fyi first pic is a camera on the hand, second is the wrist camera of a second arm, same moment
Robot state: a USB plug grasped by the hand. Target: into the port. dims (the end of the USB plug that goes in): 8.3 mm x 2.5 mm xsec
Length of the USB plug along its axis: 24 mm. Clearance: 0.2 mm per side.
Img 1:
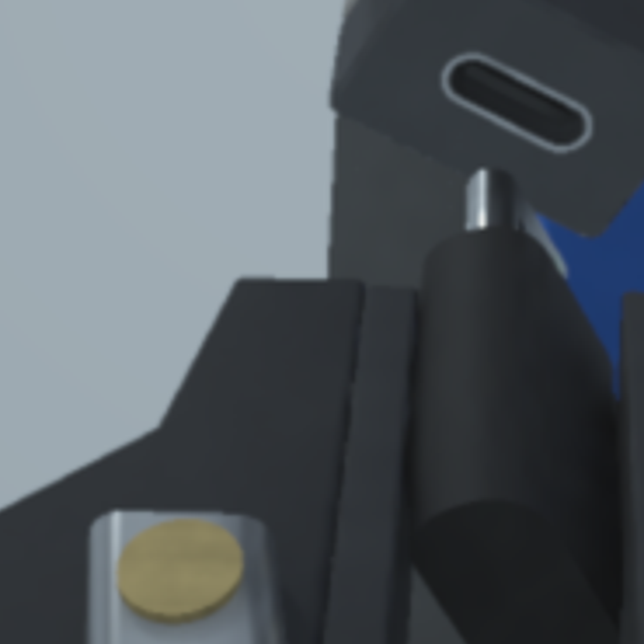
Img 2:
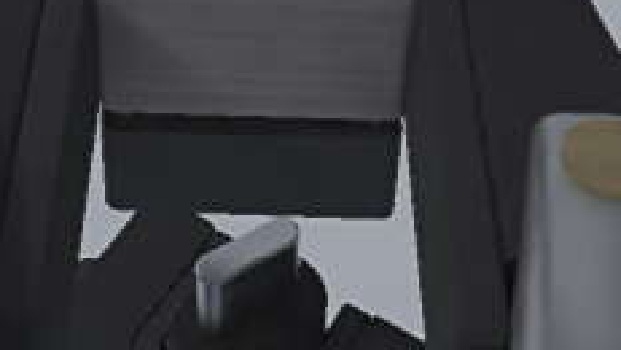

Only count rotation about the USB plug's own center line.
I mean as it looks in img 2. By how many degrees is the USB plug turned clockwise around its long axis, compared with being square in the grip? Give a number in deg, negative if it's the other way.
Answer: 26
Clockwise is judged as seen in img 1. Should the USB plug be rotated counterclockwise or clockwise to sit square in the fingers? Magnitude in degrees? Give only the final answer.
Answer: clockwise, 26 deg
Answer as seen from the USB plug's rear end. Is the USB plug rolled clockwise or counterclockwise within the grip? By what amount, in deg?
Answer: counterclockwise, 26 deg
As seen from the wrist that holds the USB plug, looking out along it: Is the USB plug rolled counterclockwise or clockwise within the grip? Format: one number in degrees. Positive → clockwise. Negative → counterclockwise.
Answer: -26
